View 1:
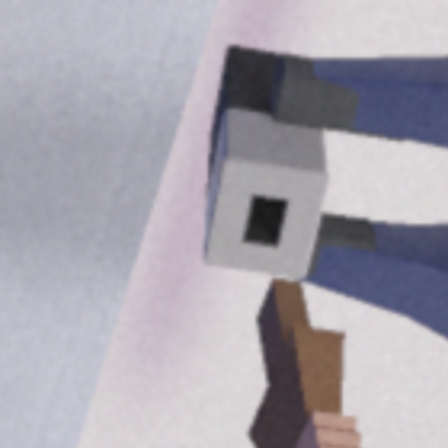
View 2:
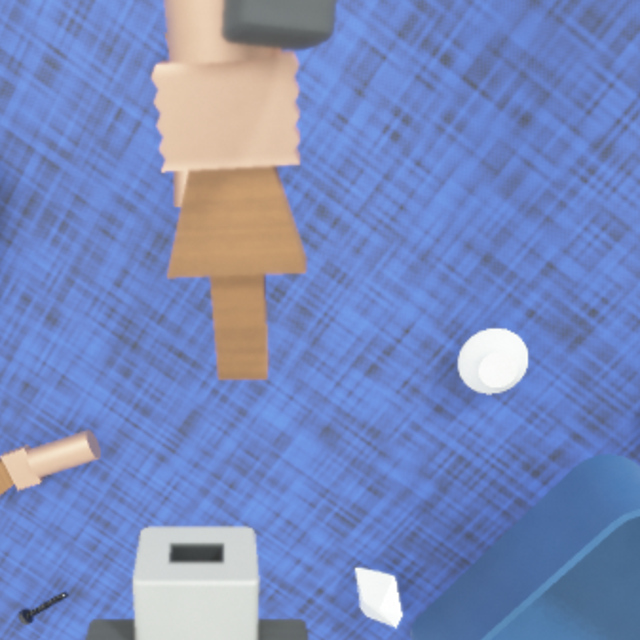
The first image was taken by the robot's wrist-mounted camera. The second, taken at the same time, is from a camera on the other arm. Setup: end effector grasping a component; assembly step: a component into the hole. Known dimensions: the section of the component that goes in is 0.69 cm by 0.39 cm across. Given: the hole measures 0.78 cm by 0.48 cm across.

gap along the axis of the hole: 30 mm
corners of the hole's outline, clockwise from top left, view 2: [172, 544], [221, 544], [221, 561], [171, 561]
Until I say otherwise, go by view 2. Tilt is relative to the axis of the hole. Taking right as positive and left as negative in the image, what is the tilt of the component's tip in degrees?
4.2°
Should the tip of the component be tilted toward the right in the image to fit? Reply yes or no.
no
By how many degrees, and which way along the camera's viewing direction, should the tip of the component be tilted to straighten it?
6.9° toward the camera
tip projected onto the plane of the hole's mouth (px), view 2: [240, 552]
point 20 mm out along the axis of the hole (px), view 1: [267, 298]
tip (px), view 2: [243, 373]
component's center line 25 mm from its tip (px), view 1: [306, 445]
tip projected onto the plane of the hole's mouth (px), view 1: [274, 181]
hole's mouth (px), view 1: [265, 221]
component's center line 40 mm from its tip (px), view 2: [224, 52]
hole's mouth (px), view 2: [196, 552]
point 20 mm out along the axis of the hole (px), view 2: [195, 437]
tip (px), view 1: [278, 298]
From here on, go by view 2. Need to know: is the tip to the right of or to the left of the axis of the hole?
right
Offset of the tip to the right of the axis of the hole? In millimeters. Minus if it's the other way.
+7
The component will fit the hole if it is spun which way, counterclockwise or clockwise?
counterclockwise
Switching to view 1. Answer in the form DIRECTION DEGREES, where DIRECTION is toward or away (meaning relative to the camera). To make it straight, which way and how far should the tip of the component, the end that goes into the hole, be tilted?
away 5.6
